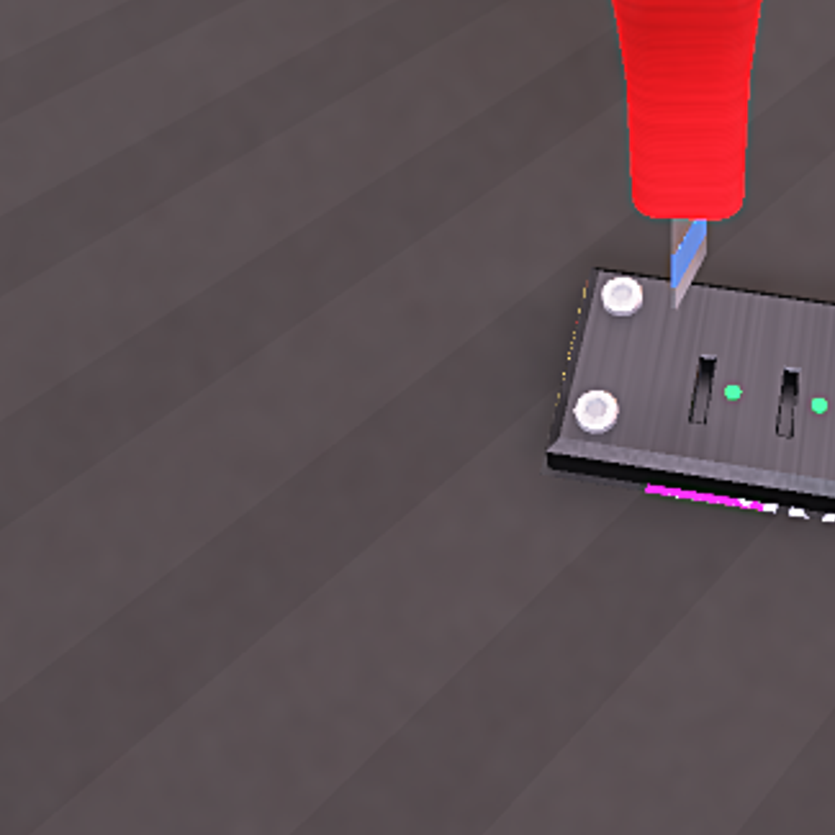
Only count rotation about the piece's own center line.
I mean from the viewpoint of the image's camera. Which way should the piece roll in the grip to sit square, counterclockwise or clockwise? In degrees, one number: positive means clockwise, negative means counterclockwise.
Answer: -22.2

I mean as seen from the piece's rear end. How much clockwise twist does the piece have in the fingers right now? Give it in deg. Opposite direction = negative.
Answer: +22.2

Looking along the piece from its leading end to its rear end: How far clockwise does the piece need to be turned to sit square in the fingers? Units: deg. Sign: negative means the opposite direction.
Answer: +22.2

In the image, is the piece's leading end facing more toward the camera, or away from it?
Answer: away
